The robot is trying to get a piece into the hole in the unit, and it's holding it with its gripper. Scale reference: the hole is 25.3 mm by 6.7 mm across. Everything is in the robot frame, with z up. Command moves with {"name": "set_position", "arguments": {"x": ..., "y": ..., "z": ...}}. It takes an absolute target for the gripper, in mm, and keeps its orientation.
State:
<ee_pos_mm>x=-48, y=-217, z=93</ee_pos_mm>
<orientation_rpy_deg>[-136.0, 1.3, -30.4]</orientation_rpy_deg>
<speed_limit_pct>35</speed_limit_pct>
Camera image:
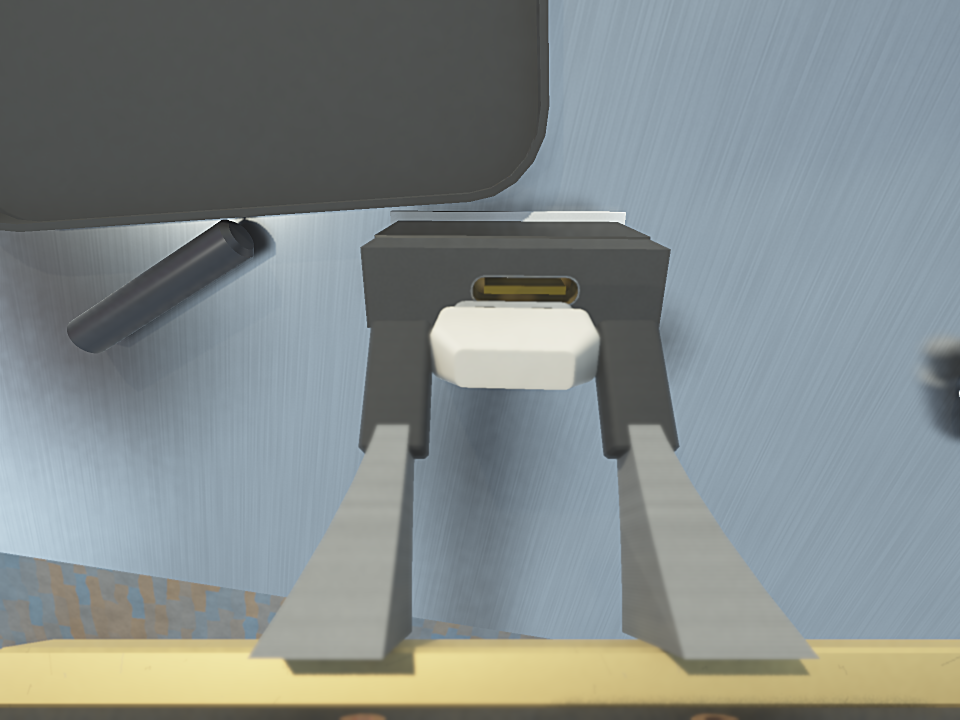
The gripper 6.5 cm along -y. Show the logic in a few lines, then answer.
Now at x=-48, y=-217, z=93
Move by x=0, y=-65, z=0
x: -48 + 0 = -48
y: -217 - 65 = -282
z: 93 + 0 = 93
Final answer: {"name": "set_position", "arguments": {"x": -48, "y": -282, "z": 93}}
